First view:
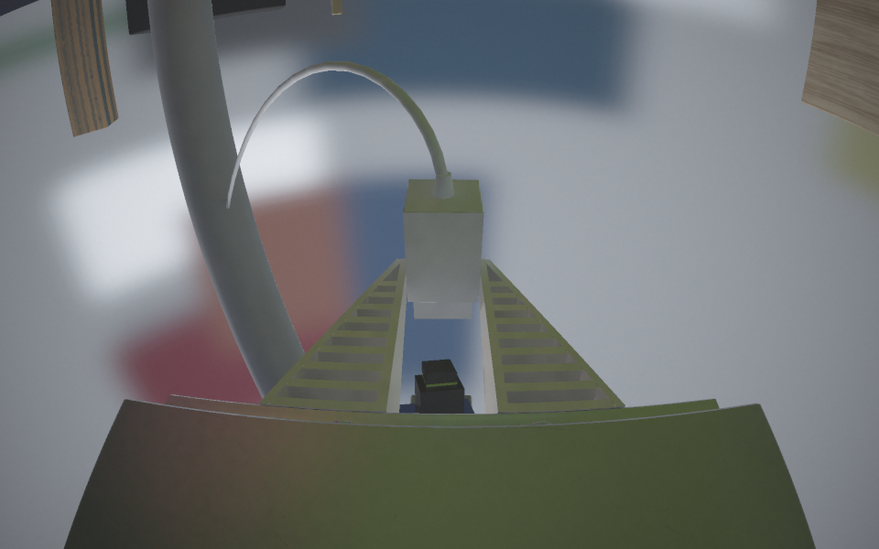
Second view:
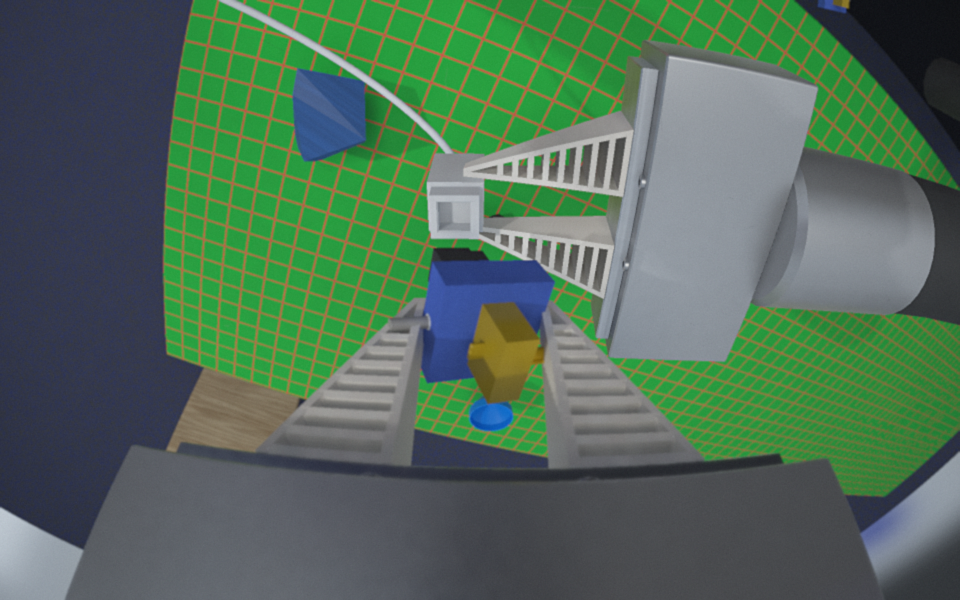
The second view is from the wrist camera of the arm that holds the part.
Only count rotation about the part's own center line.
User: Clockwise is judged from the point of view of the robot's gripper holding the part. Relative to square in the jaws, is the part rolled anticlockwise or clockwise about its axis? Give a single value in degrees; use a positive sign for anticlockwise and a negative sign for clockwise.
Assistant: -12
